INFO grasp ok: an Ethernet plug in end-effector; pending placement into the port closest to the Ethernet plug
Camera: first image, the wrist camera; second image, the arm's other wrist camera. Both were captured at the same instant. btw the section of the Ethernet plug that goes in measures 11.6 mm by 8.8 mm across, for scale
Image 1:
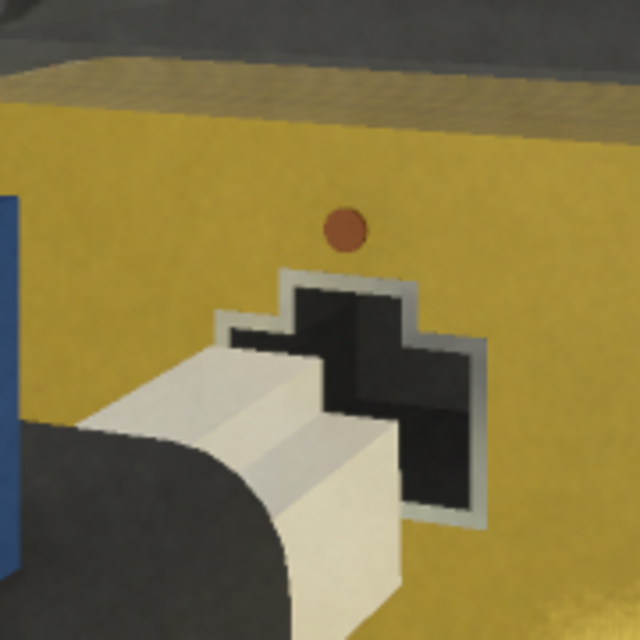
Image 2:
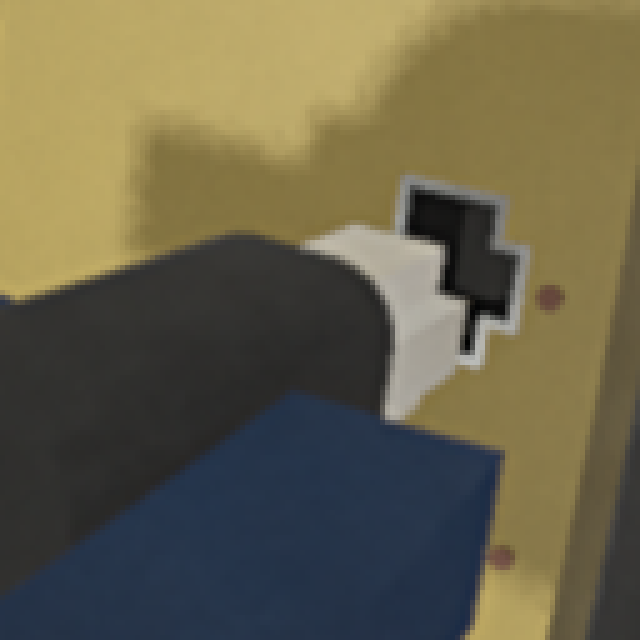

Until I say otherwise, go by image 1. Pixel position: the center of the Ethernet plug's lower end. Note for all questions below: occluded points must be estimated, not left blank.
(270,483)
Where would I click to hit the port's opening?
(347,416)
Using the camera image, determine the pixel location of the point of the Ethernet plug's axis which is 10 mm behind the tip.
(155,569)
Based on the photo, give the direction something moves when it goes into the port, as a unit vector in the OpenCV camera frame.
[0.42, 0.00, 0.91]
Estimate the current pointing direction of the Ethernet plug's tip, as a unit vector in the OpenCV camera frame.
[0.42, -0.04, 0.90]
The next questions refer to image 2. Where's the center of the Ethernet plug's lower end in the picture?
(387,315)
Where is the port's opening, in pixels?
(441,271)
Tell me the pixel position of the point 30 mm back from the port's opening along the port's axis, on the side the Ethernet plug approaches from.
(257,385)
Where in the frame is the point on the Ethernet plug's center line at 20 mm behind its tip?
(239,395)
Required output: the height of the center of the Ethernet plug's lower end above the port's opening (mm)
10.0
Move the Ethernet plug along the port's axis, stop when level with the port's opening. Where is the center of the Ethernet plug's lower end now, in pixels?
(438,283)
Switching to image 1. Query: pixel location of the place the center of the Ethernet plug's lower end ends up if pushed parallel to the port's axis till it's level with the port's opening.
(366,421)
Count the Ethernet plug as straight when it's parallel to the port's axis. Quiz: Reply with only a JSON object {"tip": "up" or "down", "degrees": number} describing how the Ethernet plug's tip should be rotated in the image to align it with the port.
{"tip": "down", "degrees": 3}
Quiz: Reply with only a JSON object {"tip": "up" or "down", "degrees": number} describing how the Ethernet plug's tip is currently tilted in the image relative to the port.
{"tip": "up", "degrees": 3}
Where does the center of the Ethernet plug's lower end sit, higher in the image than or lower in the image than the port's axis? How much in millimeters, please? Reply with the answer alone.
0.1 mm lower
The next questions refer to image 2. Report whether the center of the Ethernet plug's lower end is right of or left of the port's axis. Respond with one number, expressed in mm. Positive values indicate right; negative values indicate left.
-0.3
